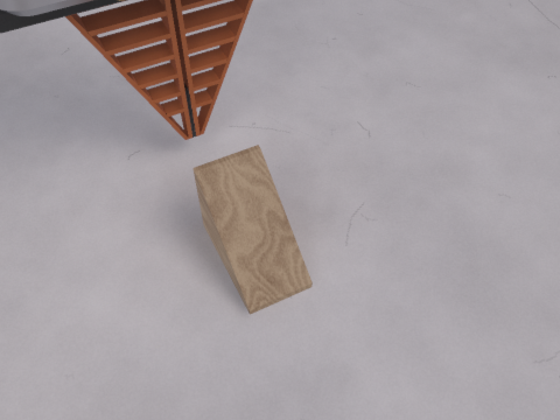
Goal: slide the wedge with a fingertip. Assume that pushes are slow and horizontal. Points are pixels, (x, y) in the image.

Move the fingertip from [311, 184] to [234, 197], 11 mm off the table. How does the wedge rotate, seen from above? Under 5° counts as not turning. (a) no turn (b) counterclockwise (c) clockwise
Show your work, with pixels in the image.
In the image, it goes mostly left.
The center of mass is at [247, 225].
The push's line passes above the center of mass.
Pushing left, above the center of mass, turns it counterclockwise.
Answer: b
